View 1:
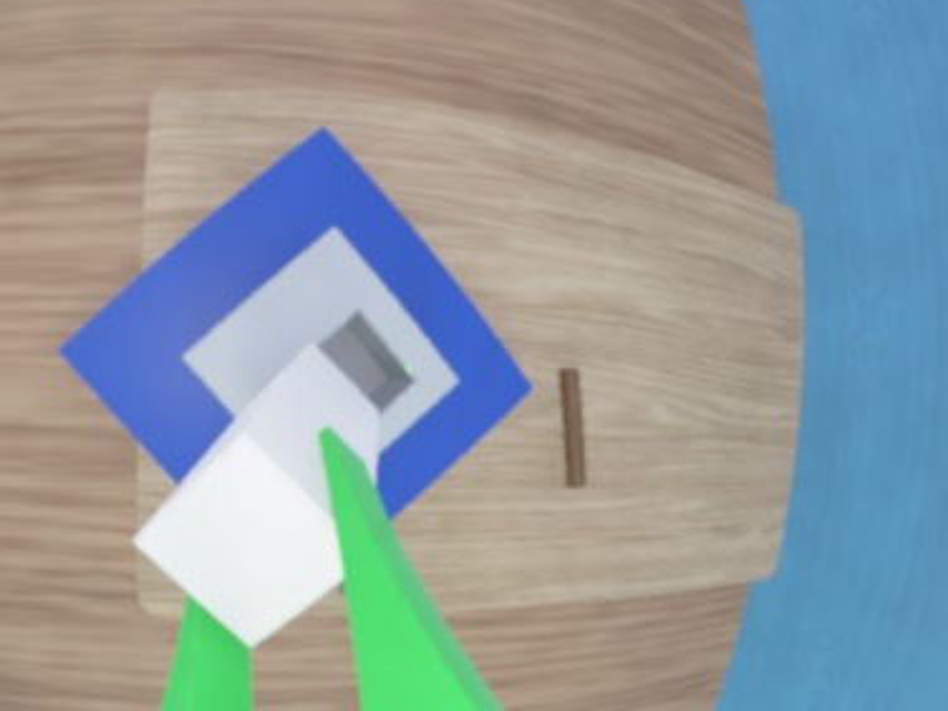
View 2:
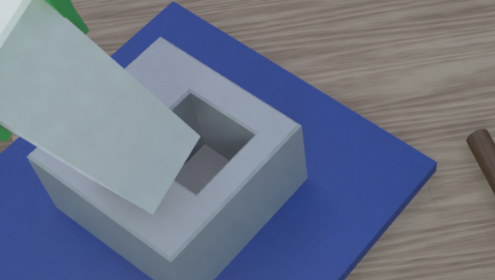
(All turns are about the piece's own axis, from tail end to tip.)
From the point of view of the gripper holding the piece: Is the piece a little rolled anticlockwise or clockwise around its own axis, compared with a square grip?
anticlockwise
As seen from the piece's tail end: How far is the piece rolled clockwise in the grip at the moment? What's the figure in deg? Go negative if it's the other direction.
-5
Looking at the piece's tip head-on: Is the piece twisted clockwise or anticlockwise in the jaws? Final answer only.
clockwise
